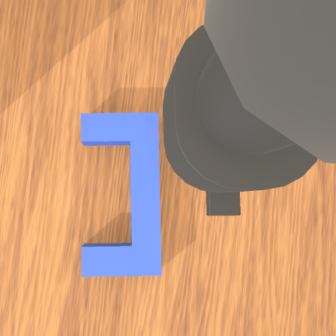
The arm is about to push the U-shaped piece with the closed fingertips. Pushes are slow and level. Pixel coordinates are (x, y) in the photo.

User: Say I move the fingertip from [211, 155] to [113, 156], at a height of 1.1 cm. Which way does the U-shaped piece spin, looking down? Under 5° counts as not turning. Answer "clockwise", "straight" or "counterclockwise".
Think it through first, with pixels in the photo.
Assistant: In the photo, it goes mostly left.
The center of mass is at [130, 193].
The push's line passes above the center of mass.
Pushing left, above the center of mass, turns it counterclockwise.
Answer: counterclockwise
